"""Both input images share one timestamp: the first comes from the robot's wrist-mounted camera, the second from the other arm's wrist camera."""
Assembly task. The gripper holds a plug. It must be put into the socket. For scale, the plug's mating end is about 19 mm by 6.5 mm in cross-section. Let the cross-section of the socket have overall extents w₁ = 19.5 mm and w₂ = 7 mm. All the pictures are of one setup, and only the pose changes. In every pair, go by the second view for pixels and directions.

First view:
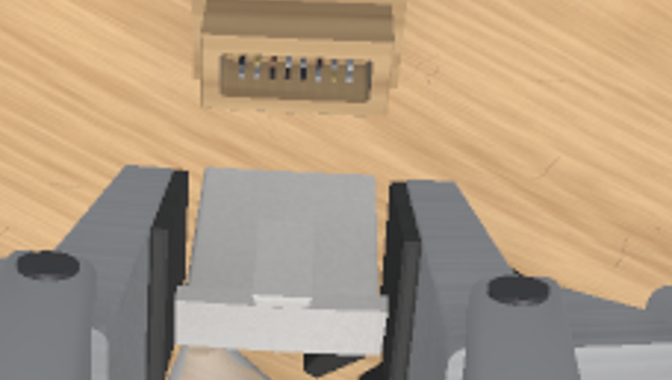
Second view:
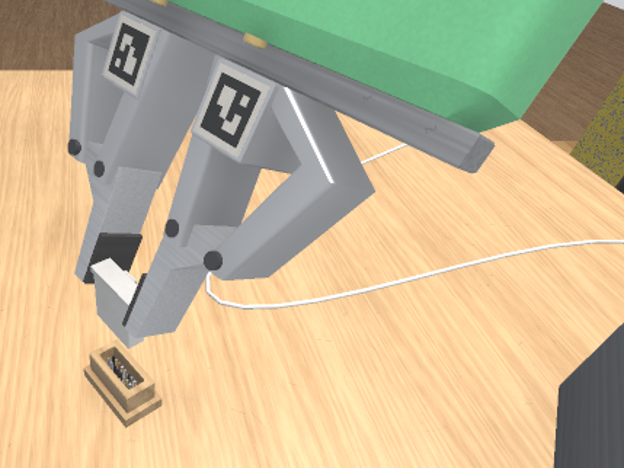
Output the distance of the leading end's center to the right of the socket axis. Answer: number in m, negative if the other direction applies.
0.0000

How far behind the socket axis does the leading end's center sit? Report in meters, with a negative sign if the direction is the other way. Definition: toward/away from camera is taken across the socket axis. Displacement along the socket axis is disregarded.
0.0000

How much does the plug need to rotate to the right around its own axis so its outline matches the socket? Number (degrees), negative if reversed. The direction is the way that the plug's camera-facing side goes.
0

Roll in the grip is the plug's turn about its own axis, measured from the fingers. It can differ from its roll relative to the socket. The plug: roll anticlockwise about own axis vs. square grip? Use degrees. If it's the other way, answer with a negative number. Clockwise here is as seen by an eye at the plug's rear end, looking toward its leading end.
0

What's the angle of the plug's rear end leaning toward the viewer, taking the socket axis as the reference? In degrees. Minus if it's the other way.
0

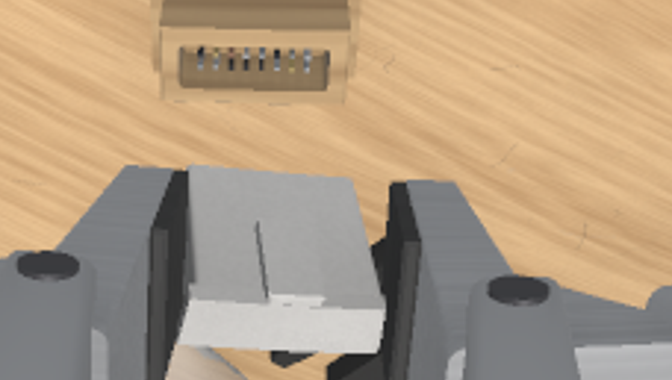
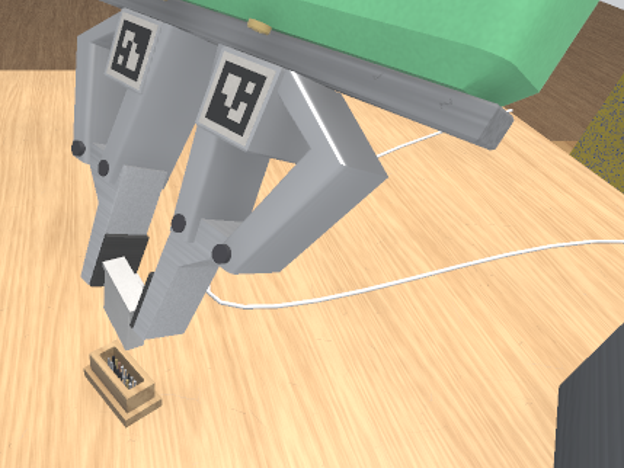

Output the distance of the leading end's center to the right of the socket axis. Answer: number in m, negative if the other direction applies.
0.0010

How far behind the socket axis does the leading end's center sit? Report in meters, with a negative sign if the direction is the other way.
-0.0015

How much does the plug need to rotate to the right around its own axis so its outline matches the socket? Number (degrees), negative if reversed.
11

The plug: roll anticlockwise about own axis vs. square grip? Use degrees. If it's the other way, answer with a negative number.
-11

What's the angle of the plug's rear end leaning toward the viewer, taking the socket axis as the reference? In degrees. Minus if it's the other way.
6
